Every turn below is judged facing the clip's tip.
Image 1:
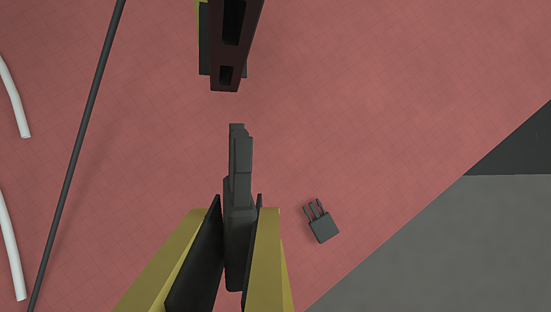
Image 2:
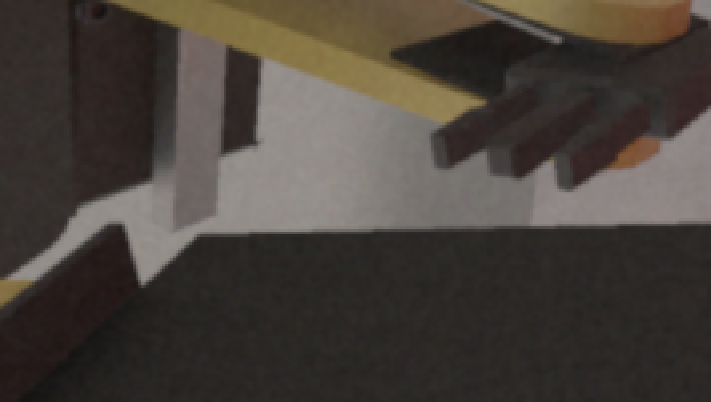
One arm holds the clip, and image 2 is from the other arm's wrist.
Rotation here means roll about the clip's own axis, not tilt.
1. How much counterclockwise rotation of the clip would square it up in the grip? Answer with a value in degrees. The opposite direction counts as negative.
-14
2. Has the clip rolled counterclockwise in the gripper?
yes
